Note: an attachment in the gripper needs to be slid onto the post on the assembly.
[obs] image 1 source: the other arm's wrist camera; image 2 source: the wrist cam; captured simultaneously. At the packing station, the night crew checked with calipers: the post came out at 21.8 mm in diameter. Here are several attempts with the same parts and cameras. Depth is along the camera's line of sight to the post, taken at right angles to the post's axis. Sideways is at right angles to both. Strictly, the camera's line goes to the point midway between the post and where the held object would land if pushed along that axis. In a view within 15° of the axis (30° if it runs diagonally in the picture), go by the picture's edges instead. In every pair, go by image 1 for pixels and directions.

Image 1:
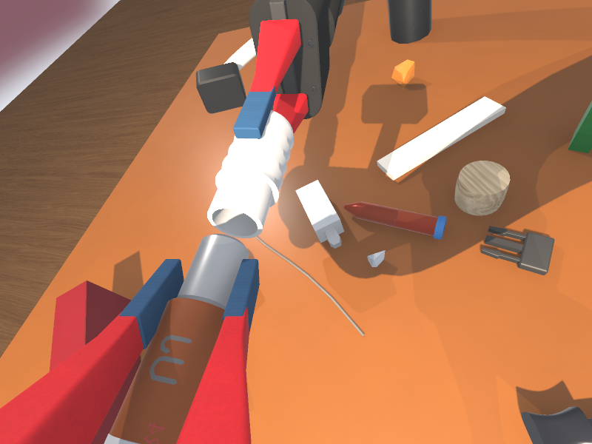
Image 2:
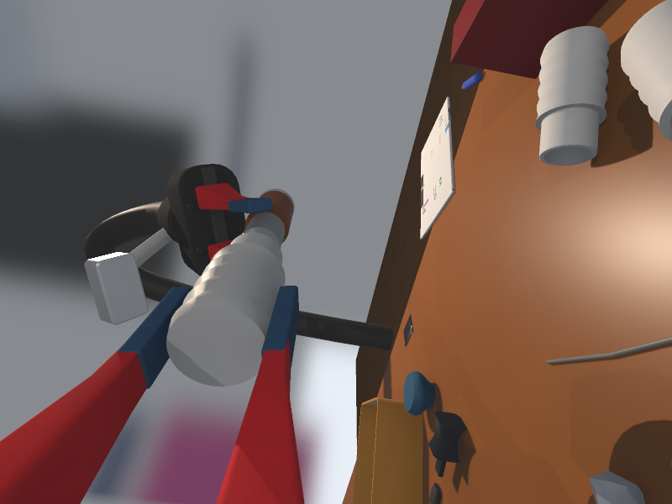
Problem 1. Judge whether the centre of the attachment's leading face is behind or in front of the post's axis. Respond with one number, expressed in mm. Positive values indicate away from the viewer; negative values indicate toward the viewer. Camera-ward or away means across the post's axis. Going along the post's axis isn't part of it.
0
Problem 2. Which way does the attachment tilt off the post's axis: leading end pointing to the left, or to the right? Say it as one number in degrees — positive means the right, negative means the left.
0
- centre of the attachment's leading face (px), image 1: (234, 223)
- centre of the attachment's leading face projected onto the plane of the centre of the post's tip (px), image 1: (226, 244)

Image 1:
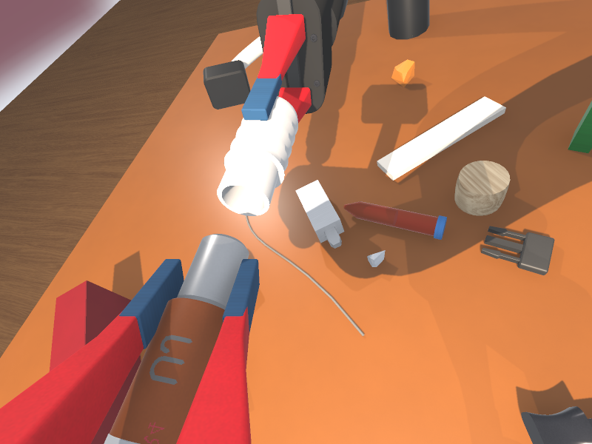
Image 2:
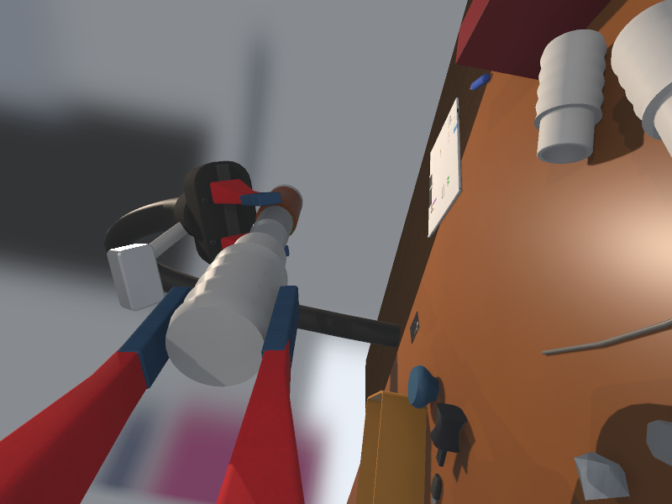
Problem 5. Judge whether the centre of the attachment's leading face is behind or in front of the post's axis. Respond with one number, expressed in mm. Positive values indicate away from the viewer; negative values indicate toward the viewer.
0
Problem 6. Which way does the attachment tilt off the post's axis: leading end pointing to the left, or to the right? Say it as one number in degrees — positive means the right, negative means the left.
0
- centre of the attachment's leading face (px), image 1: (243, 200)
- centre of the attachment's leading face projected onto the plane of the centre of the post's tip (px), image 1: (226, 244)

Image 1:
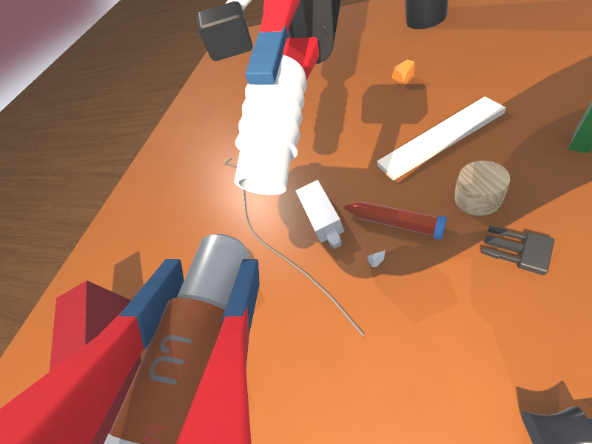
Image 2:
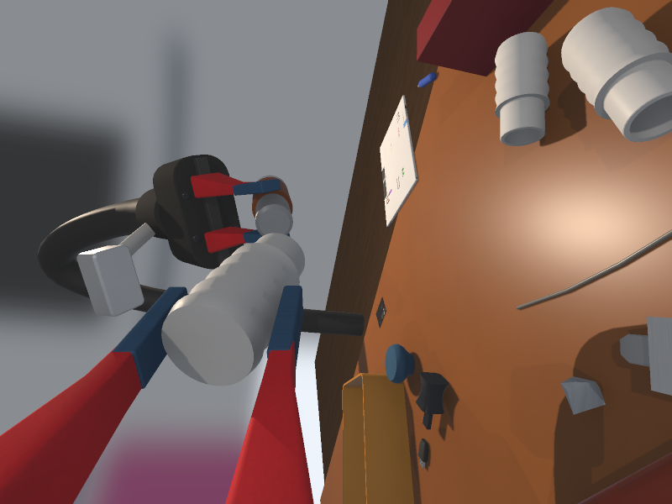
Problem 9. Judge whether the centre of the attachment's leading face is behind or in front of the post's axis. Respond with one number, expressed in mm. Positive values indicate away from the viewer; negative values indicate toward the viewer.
-3
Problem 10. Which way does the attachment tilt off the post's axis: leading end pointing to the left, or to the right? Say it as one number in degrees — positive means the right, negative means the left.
9
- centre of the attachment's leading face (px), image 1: (260, 186)
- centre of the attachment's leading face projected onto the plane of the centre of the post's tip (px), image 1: (240, 246)
